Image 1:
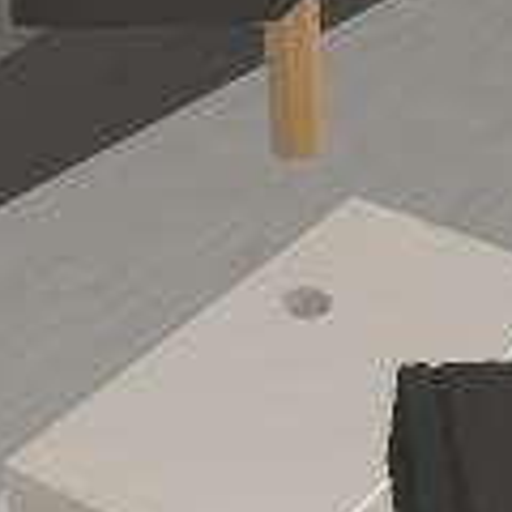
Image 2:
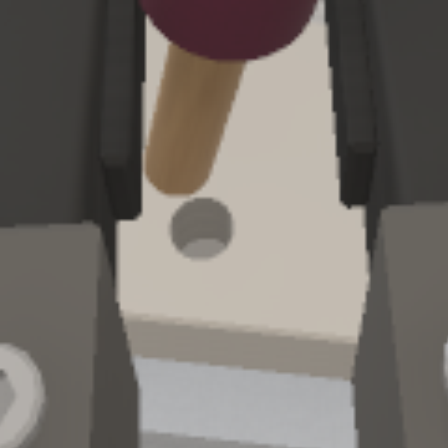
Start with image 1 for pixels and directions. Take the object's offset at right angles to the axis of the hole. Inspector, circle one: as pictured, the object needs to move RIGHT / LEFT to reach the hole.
Right

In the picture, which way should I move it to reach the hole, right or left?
right

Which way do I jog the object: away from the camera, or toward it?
toward

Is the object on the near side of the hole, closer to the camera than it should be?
No

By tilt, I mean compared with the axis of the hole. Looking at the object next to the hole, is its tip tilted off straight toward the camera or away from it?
Its tip is tilted off away from the camera.

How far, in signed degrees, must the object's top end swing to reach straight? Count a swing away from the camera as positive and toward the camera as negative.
+9°

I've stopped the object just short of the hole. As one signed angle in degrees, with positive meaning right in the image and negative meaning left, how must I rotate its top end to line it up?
4°
